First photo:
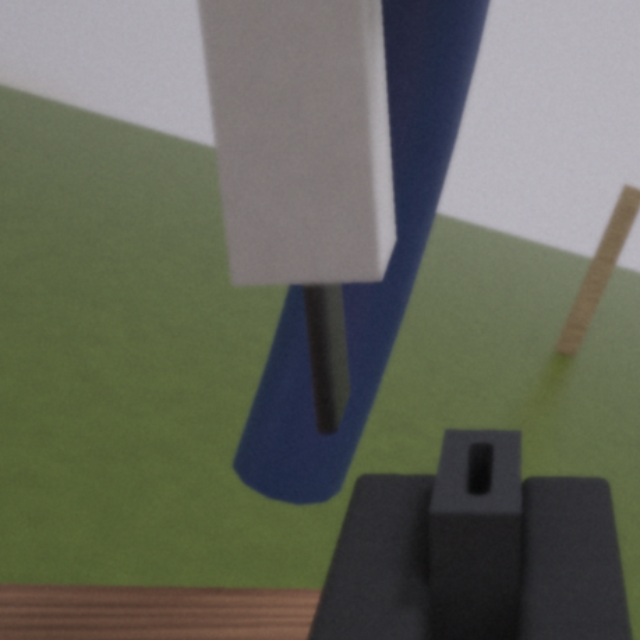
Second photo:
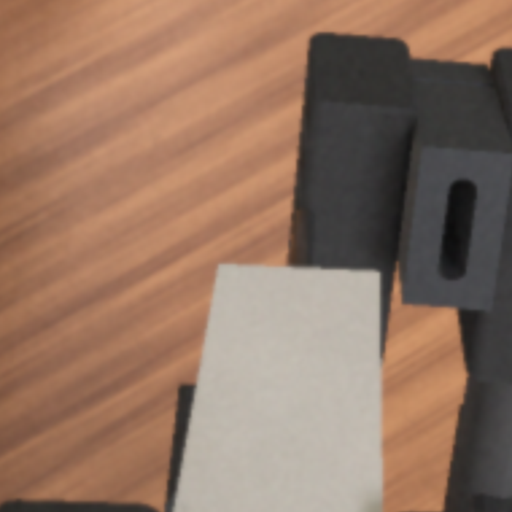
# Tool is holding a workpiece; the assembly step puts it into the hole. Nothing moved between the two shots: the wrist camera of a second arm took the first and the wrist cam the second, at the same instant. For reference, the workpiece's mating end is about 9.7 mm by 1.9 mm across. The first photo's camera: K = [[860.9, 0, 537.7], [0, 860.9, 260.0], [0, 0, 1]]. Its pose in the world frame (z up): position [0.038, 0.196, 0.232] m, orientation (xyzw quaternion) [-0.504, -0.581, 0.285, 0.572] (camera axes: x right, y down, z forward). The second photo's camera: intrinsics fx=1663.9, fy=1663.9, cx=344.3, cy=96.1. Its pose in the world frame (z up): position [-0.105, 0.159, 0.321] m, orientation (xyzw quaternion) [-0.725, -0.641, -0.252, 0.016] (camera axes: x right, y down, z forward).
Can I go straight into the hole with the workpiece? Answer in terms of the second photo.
Not yet. Swing the workpiece's tail end 2° to the right, pivoting on its tip. Twist it 3° clockwise, as seen from its tail end. Move the workpiece 1.4 cm to the right and 0.2 cm away from the viewer. Then slide it straight in.
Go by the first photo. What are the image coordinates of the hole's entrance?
[479, 467]
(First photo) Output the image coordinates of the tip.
[334, 412]
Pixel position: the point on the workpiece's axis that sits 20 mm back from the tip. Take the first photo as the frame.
[316, 214]
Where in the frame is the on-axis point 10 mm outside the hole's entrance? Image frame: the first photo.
[480, 376]
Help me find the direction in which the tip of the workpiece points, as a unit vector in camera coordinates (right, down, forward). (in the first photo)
[0.01, 0.96, 0.28]
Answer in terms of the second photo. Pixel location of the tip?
[303, 256]
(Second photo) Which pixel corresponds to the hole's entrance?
[457, 230]
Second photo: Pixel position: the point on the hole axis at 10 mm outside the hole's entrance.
[467, 281]
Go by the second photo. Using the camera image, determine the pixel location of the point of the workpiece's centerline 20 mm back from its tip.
[293, 373]
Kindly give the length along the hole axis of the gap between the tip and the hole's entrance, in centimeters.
0.6 cm
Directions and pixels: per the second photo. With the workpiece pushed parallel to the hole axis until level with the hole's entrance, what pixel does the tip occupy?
[302, 224]
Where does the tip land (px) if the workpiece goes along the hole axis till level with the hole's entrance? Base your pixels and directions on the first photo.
[337, 468]
